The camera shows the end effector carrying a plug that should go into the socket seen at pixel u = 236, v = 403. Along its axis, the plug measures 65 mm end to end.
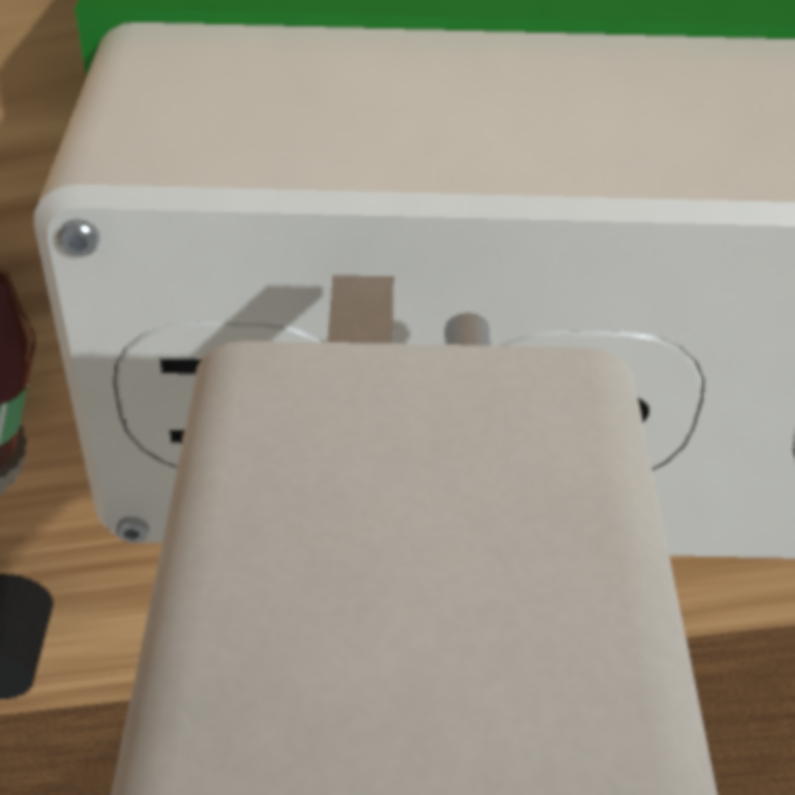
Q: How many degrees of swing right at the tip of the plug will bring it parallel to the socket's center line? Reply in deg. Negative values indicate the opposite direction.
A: -1

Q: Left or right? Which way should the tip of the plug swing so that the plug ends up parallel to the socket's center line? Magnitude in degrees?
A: Left, 1°

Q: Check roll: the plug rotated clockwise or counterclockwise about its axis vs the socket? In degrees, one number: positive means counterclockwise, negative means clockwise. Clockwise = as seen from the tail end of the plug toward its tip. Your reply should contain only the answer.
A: +1

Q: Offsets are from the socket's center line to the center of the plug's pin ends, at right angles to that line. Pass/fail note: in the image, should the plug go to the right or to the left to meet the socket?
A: To the left

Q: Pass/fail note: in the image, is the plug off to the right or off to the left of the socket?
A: Off to the right

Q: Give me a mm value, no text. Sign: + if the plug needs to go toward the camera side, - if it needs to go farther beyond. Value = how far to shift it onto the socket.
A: -23.2

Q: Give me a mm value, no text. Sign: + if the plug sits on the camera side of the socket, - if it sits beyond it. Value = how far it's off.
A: 23.2

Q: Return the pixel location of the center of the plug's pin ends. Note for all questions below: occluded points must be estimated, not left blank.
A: [411, 325]

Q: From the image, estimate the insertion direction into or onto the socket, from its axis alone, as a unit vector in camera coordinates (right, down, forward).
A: [0.01, -0.65, 0.76]

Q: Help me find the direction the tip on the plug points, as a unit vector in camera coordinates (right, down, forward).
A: [0.03, -0.65, 0.76]

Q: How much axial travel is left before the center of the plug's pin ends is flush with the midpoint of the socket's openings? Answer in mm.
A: 8.6 mm

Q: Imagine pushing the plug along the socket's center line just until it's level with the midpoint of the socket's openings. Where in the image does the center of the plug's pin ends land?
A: [410, 273]

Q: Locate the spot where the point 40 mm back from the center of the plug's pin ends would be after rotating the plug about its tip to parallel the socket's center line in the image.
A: [418, 661]
